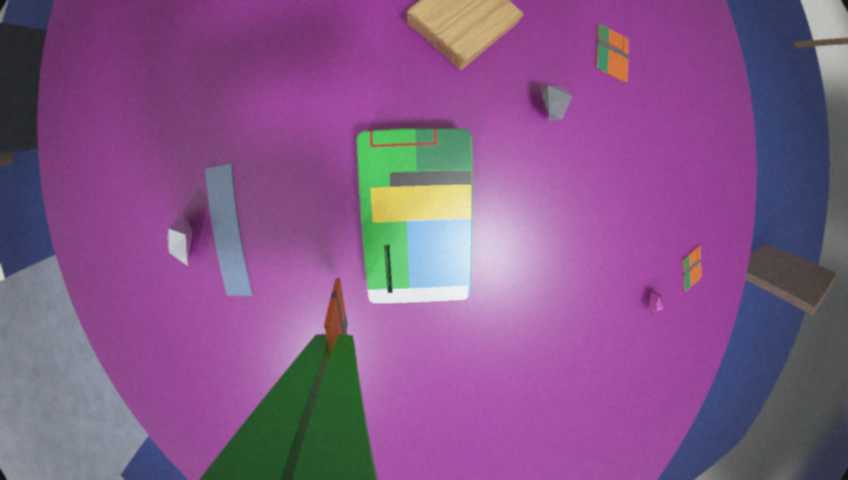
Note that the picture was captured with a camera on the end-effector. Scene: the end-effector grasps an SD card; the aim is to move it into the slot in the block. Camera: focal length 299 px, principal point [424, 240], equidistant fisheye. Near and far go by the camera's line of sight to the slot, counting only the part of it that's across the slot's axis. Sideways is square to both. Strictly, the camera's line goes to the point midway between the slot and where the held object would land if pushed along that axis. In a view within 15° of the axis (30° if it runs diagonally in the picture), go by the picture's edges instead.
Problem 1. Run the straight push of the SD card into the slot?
Not yet. Tilt the SD card's tail end 7 deg left and 4 deg towards the camera, pivoting on its leading end. Move the SD card 15.4 mm right and 14.1 mm towards the camera. Then guide it straight in.
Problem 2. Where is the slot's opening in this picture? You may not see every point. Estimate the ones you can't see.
[388, 269]
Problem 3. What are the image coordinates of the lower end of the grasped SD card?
[341, 302]
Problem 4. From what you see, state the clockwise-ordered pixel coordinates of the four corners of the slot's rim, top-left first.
[383, 244], [389, 244], [393, 293], [387, 293]
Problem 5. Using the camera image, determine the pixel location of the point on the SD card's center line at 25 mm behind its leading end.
[335, 339]
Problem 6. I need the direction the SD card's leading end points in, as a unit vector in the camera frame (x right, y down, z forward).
[-0.14, -0.36, 0.92]
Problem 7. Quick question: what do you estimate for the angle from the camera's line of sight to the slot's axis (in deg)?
21 deg
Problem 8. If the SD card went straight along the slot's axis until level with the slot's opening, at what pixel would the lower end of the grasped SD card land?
[349, 285]
